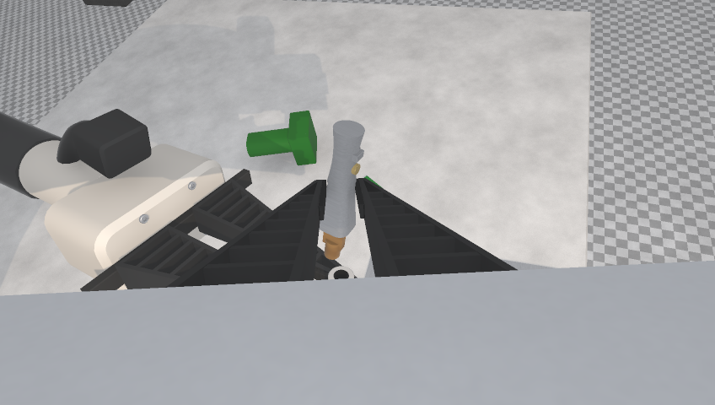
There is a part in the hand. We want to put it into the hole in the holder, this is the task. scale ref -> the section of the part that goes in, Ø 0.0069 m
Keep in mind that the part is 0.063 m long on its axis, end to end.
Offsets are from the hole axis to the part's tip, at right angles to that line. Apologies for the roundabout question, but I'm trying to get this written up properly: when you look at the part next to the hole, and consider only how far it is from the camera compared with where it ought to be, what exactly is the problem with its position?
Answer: It's too close to the camera
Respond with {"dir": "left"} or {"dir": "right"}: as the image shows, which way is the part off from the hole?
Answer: {"dir": "left"}
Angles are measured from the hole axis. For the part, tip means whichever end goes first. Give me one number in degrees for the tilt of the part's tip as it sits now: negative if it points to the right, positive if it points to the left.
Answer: +5°
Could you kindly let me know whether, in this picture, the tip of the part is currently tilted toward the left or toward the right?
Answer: The tip is tilted toward the left.
